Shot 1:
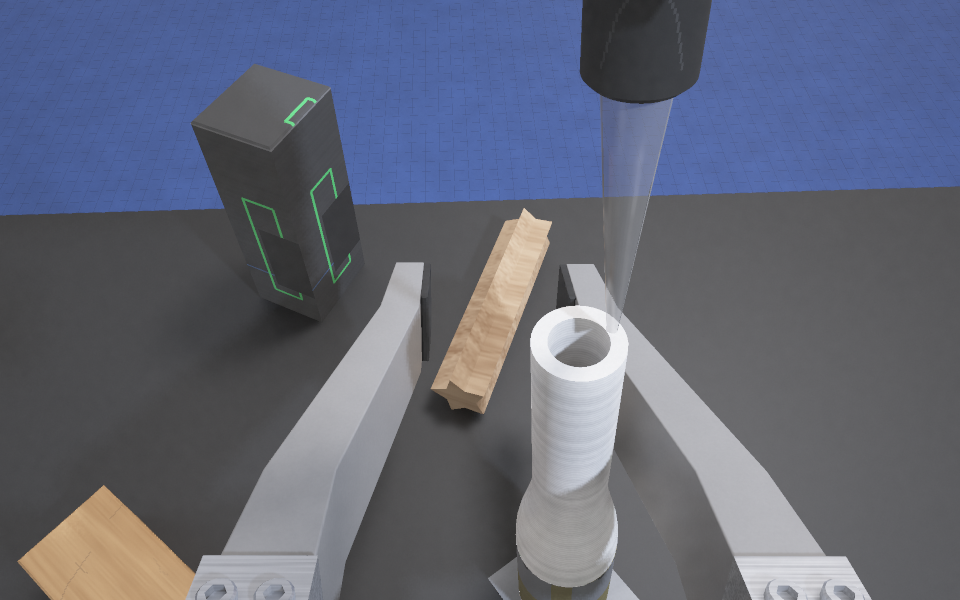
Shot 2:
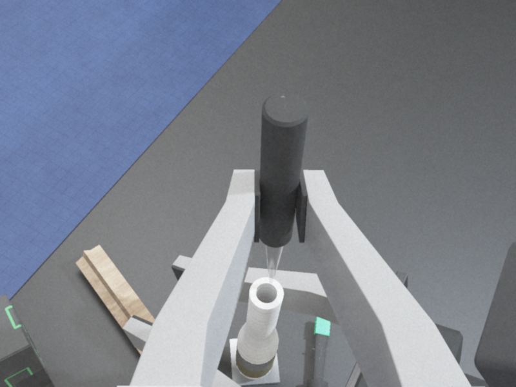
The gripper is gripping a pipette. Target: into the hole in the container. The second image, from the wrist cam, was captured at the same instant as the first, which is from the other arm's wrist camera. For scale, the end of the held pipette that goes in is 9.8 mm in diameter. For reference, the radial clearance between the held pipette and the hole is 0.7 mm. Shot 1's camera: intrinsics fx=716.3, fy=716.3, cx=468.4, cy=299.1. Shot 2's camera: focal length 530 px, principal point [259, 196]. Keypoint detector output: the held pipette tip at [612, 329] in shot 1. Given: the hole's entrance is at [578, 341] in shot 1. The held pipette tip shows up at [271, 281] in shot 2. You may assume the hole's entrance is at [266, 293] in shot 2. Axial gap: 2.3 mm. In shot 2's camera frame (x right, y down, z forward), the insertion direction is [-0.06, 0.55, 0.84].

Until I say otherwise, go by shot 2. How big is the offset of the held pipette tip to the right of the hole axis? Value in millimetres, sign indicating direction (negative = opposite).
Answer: 1
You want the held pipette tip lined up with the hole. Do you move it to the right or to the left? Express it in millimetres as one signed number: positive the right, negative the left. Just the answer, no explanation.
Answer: -1
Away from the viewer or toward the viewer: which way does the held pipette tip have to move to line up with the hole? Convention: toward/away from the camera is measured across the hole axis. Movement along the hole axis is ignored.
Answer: toward
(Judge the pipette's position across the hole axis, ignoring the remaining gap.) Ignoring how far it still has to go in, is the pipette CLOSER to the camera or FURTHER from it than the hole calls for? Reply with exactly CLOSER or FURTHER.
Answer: FURTHER
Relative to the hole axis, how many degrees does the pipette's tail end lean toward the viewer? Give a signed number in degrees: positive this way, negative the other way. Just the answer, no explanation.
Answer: -1
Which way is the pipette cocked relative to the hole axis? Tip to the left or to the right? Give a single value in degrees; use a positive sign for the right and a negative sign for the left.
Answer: 3
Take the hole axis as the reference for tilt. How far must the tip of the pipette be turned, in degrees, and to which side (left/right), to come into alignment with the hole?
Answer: 3 degrees, left
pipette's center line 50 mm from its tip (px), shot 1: [639, 60]
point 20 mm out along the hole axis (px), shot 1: [584, 261]
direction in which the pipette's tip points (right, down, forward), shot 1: [0.07, 0.70, 0.71]
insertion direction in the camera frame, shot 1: [0.07, 0.67, 0.74]
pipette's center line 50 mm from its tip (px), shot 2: [275, 231]
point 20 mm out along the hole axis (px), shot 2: [269, 276]
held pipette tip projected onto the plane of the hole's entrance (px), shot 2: [270, 283]
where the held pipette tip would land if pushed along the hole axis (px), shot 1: [611, 337]
